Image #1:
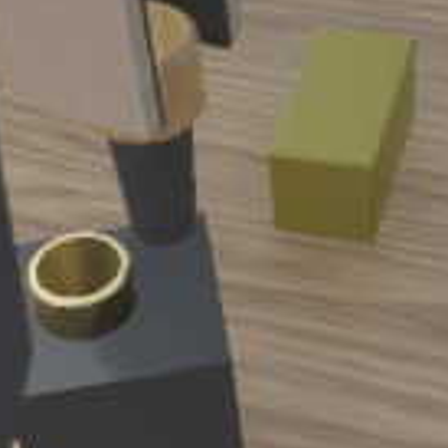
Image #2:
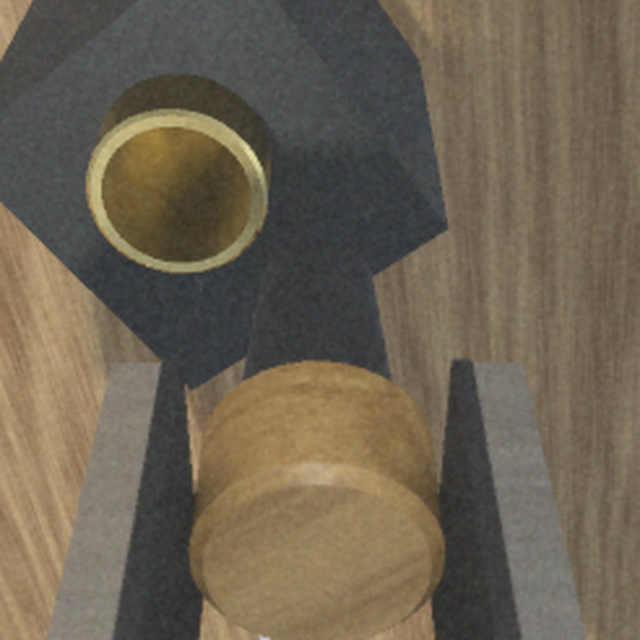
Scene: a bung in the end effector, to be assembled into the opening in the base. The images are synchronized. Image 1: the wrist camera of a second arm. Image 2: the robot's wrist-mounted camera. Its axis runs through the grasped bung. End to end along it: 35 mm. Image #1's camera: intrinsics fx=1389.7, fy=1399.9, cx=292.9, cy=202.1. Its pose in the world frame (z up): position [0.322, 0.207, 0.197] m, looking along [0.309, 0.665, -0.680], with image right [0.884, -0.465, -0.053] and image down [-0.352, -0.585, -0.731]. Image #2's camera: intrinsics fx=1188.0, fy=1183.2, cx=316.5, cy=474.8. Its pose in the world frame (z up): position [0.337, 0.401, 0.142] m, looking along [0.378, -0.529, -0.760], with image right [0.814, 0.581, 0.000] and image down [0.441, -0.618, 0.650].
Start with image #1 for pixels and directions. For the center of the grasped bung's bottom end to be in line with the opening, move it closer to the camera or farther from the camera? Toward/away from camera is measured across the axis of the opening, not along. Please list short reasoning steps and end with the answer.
Image #1: tip at [164, 222], opening at [78, 267]
Image #2: tip at [317, 290], opening at [176, 197]
Let g be the gap along the axis, d the offset away from image #1's camera, and s the offset to the right in image #1
s ≈ 14.0 mm
In image #1 it looks 3.6 mm out along the axis: 0.72 g + 0.7 d - 0.03 s = 3.6
In image #2 it looks 5.3 mm out along the axis: 0.47 g - 0.71 d + 0.52 s = 5.3
Solving: g = 1.7 mm, d = 3.9 mm
Answer: closer
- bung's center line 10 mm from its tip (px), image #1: [156, 173]
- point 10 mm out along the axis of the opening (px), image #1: [67, 218]
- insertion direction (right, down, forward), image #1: [0.05, 0.73, 0.68]
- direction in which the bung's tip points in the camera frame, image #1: [0.05, 0.73, 0.68]
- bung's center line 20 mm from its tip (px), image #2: [317, 429]
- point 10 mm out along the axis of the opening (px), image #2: [165, 256]
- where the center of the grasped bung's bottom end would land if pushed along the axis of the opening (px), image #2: [317, 280]
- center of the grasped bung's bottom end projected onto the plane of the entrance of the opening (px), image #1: [165, 230]

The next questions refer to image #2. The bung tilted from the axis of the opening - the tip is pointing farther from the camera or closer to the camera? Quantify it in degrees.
0 degrees

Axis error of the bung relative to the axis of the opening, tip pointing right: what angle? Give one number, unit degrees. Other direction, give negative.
0
